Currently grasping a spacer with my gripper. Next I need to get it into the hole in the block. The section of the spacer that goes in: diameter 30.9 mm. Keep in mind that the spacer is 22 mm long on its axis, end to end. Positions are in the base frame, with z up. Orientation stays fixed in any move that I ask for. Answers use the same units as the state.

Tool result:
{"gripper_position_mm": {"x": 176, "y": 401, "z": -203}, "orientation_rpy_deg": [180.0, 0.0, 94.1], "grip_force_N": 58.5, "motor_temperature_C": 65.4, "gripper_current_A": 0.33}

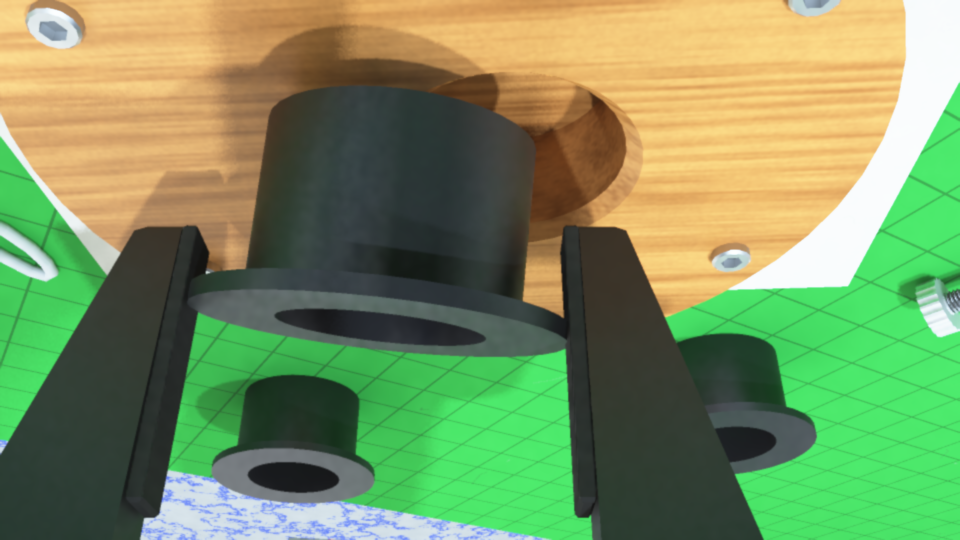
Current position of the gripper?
{"x": 176, "y": 401, "z": -203}

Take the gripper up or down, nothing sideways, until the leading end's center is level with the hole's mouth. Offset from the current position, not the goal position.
{"x": 0, "y": 0, "z": -6}
